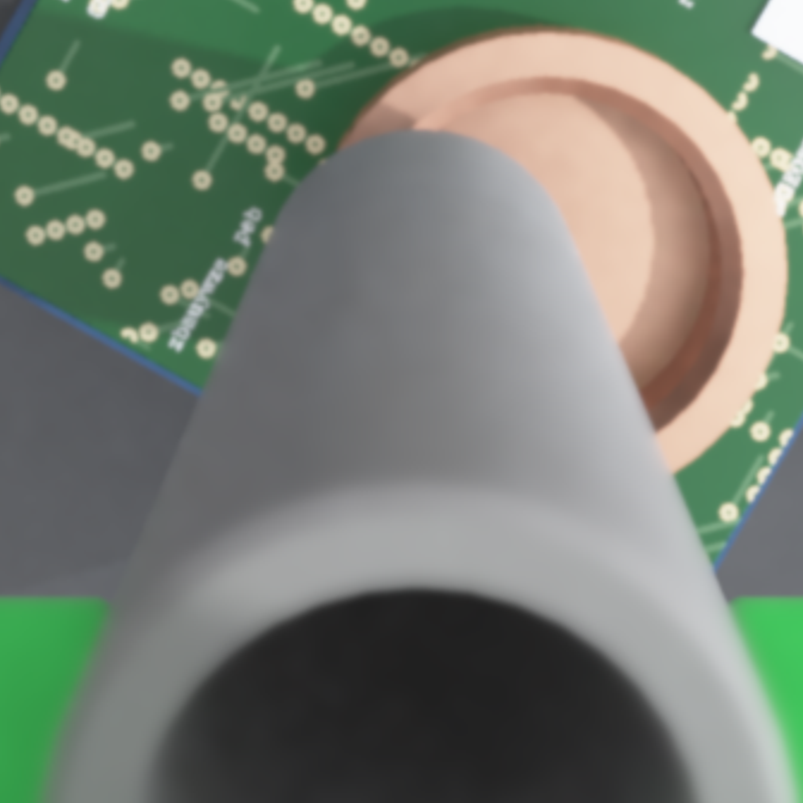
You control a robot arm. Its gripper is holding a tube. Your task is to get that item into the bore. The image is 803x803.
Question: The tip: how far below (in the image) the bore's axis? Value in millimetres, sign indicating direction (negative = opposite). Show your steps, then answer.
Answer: Tip at (420, 286), bore at (545, 273)
Gap along the axis ≈ 12.7 mm
Pushed straight in, it lands at (420, 262)
Its miss has a component of 10.9 px up in the image
Scale that way ≈ 10.63 px/mm
Offset = 10.9 / 10.63 = 1.0 mm
Final answer: -1.0
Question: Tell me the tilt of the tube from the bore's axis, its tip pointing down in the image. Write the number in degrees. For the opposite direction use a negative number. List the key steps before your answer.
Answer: Tip at (420, 286)
50 mm back along its center line: (419, 423)
If it were straight, that would be at (420, 421)
The difference has a component of 2.4 px down in the image
At about 15.03 px/mm, that's 2.4 / 15.03 = 0.2 mm
Its rear end leans asin(0.2 / 50) = 0° that way
Final answer: 0
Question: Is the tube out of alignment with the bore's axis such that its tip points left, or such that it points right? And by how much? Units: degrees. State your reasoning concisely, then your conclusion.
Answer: Tip at (420, 286)
50 mm back along its center line: (419, 423)
If it were straight, that would be at (420, 421)
The difference has a component of 1.1 px left
At about 15.25 px/mm, that's 1.1 / 15.25 = 0.1 mm
Its rear end leans asin(0.1 / 50) = 0° that way
Final answer: 0°
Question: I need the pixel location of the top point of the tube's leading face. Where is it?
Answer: (420, 129)
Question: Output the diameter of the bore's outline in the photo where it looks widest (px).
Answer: 357 px
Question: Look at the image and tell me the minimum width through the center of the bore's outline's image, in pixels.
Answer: 351 px
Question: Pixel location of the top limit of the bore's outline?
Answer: (546, 95)
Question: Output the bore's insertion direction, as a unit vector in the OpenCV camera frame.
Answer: [0.00, -0.07, 1.00]
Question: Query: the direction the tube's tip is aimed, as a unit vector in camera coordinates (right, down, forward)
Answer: [0.00, -0.08, 1.00]
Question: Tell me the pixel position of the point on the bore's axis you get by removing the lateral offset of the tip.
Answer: (553, 298)
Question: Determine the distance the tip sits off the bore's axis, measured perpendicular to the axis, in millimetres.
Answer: 11.7 mm
